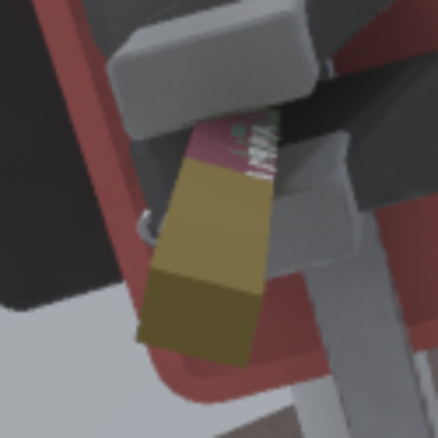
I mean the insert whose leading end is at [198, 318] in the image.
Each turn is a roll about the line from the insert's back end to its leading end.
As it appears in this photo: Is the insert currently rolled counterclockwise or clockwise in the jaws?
Clockwise
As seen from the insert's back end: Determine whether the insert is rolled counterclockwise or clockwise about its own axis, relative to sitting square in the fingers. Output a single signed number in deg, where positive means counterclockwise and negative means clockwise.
+29
